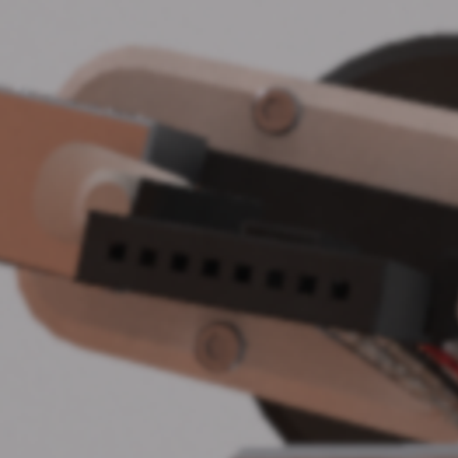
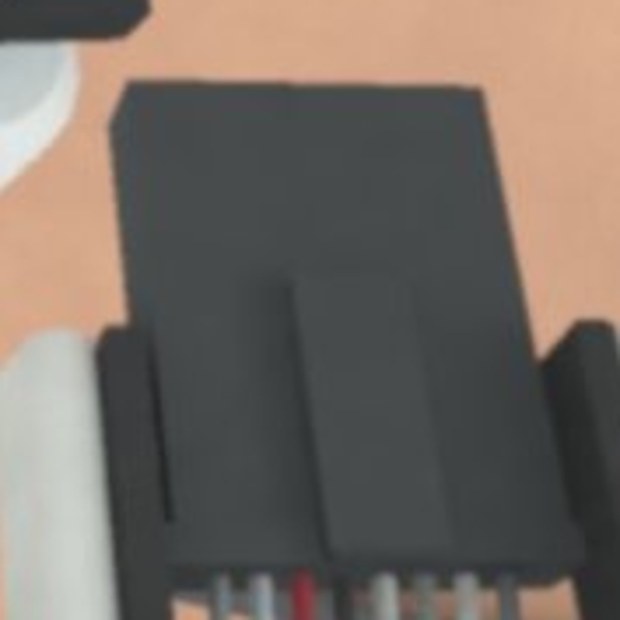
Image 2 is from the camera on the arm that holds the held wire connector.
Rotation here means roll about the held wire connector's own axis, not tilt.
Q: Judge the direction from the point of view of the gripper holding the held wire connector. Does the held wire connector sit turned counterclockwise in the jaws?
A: no
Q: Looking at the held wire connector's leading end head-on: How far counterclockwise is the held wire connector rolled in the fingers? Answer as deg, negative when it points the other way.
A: 4.0
